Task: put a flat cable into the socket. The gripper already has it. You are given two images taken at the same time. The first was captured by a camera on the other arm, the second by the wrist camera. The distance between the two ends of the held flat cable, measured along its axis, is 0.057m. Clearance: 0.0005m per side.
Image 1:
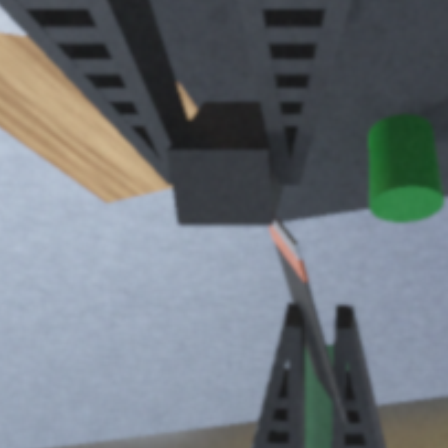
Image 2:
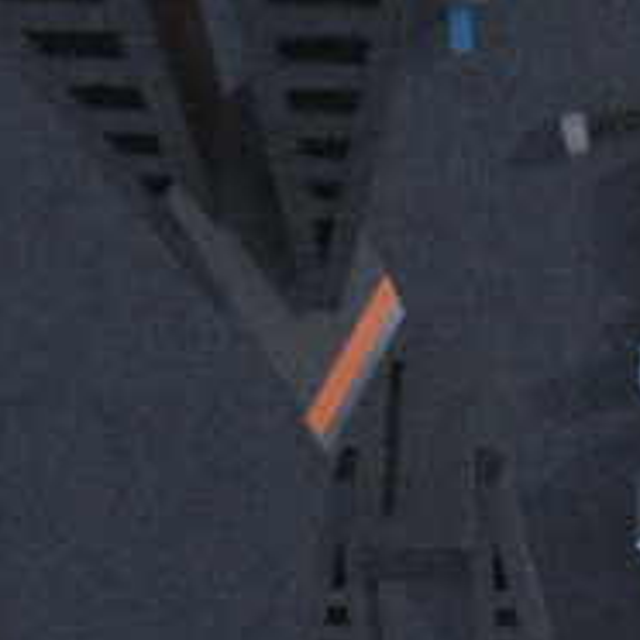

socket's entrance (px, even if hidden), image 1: [258, 192]
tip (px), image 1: [279, 222]
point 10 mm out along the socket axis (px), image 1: [261, 232]
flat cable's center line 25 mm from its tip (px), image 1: [304, 307]
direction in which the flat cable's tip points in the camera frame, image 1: [-0.19, -0.79, -0.58]
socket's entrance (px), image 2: [391, 435]
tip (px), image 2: [364, 380]
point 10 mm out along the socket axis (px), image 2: [384, 405]
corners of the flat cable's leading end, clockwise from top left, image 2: [397, 312], [403, 313], [329, 451], [323, 449]
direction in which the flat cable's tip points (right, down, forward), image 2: [0.24, 0.44, 0.87]
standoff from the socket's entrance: 9.5 mm
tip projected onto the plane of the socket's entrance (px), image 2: [371, 409]
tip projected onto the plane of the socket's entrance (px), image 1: [276, 184]
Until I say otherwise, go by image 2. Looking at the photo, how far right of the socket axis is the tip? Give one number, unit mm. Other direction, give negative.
-2.3
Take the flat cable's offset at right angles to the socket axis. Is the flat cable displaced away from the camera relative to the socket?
Yes
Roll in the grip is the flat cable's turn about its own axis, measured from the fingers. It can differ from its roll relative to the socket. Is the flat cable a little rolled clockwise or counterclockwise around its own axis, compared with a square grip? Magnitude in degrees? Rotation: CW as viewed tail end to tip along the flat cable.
23 degrees clockwise
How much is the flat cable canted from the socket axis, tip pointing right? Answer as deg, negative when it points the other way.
+9
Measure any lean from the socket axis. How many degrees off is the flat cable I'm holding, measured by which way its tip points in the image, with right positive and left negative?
9°
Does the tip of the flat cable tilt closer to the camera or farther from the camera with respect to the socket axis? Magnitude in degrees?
7 degrees closer
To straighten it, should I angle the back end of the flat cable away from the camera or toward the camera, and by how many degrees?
Toward the camera, 7 degrees
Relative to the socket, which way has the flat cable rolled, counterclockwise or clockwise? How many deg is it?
22 degrees clockwise
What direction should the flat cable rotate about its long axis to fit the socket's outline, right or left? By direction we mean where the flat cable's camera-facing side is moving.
right
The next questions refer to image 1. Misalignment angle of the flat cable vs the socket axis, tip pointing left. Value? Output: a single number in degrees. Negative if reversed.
+11
